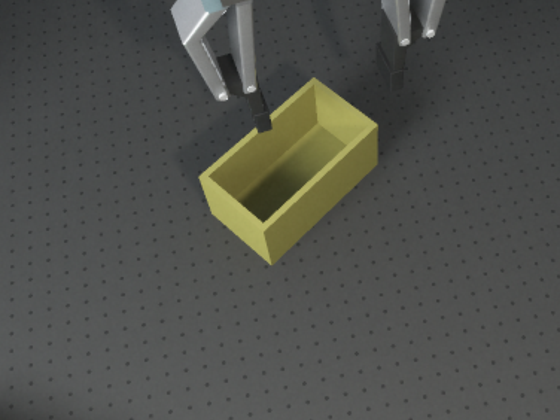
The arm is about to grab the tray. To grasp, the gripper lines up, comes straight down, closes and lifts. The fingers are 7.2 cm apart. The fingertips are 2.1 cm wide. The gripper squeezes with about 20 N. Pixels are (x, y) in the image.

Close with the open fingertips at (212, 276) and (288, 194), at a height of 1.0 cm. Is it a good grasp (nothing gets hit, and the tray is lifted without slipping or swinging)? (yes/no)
yes
